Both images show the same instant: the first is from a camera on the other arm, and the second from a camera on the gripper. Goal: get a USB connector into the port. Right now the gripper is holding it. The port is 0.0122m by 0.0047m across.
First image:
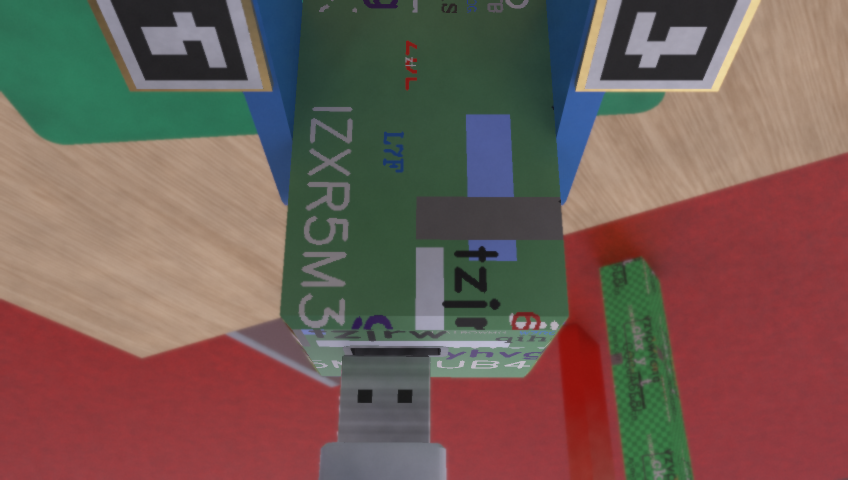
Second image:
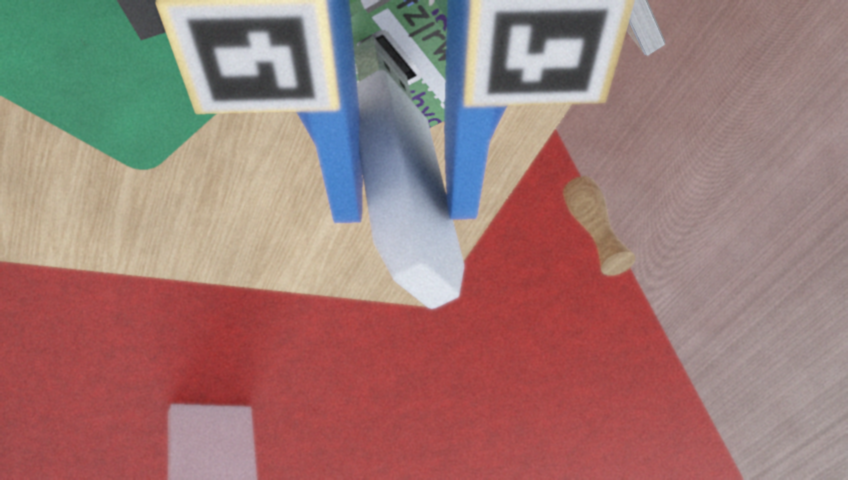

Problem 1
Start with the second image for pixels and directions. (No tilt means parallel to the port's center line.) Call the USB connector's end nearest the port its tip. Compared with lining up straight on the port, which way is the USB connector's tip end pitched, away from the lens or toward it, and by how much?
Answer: Away from the lens, 3°
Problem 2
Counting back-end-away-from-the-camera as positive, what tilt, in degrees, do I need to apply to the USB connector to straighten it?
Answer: 3 degrees
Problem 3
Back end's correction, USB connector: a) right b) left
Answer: b
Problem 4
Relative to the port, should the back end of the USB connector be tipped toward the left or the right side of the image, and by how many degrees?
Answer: Toward the left side, 5 degrees
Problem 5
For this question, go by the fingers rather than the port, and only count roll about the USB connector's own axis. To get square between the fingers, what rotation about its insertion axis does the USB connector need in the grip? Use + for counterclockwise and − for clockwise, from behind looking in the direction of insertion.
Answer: -31°
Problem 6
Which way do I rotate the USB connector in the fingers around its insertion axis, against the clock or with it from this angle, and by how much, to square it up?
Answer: With the clock, 31°
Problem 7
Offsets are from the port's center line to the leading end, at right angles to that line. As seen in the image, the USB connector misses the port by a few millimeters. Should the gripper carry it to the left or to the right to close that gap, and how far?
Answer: To the right, 2 mm
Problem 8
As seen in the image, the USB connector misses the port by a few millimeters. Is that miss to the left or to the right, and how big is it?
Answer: To the left, 2 mm
